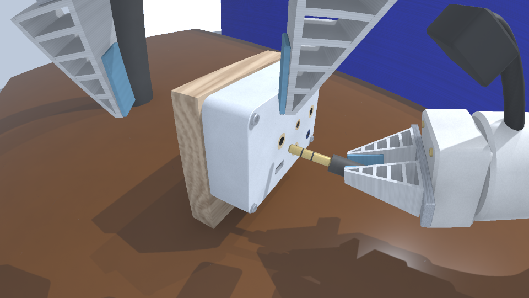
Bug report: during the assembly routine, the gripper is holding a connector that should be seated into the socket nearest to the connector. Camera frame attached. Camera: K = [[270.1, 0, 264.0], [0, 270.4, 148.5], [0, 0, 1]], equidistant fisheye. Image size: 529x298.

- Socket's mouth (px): (281, 141)
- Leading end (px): (289, 147)
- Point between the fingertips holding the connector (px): (346, 166)
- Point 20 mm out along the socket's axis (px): (307, 149)
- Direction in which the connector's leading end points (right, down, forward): [-0.92, -0.33, 0.20]
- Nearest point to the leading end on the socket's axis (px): (292, 144)
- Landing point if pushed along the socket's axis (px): (278, 144)
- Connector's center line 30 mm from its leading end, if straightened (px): (330, 161)
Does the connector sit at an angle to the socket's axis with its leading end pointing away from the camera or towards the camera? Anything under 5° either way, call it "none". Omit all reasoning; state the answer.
Towards
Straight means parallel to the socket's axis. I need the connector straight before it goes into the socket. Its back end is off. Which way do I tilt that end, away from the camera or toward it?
Toward the camera.
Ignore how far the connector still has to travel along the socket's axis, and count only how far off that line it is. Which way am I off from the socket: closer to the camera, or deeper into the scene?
Closer to the camera.
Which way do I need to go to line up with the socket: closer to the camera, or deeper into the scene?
Deeper into the scene.
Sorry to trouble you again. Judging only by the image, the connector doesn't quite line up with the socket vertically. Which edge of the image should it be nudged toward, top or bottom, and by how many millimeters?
Top, 3 mm
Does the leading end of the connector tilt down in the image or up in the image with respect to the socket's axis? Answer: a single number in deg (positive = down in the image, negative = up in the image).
-0.8
